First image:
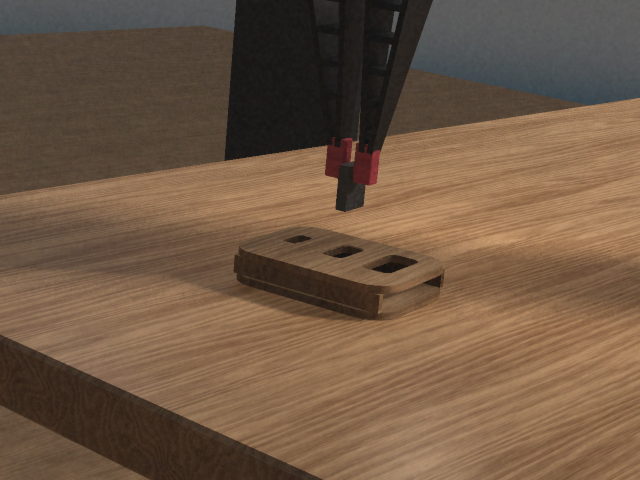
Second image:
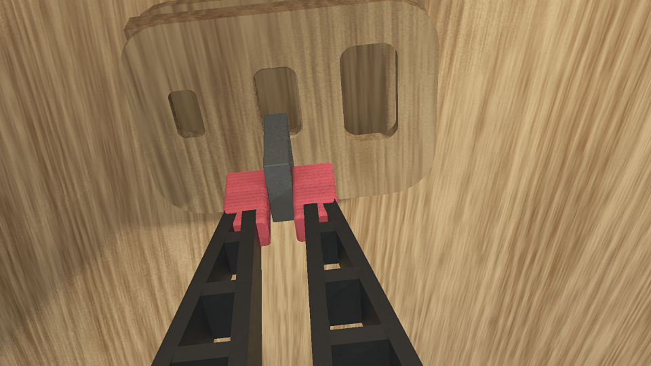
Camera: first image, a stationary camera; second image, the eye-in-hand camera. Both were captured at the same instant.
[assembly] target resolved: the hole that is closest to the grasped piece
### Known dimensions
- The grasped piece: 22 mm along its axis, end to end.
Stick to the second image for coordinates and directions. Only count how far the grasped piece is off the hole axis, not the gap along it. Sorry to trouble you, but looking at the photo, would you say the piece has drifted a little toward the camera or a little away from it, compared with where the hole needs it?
toward
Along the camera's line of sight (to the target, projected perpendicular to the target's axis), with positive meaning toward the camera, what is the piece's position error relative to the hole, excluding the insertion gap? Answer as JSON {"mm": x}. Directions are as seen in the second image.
{"mm": 1.7}
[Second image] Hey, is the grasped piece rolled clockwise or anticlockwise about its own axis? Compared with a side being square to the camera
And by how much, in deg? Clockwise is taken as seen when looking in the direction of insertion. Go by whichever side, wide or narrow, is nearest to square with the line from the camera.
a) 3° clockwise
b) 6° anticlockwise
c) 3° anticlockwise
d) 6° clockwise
b
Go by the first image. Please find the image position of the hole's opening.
(343, 251)
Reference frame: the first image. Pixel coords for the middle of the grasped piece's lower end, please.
(349, 208)
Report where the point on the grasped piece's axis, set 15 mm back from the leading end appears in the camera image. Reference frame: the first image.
(352, 177)
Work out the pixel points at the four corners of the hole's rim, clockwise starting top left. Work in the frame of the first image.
(320, 252), (345, 244), (365, 249), (340, 258)
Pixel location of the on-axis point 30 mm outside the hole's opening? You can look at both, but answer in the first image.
(349, 189)
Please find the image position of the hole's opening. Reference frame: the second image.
(278, 104)
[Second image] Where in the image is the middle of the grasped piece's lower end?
(279, 141)
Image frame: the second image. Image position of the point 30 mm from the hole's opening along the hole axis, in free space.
(280, 167)
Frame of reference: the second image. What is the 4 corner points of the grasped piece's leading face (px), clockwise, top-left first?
(263, 114), (286, 112), (294, 166), (272, 168)
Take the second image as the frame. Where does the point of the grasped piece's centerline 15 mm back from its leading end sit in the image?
(280, 176)
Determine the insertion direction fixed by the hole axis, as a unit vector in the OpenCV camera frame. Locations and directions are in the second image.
[-0.07, -0.61, 0.79]
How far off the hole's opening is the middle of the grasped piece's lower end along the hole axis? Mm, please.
21.0 mm
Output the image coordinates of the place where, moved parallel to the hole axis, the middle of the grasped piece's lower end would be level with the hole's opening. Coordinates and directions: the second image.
(278, 99)
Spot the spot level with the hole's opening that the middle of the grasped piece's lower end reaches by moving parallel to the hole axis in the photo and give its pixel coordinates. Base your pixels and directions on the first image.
(345, 250)
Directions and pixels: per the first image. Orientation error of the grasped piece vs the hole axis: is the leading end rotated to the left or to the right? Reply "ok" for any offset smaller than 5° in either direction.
ok
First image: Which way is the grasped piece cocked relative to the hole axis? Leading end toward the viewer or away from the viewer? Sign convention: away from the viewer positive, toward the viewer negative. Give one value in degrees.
0
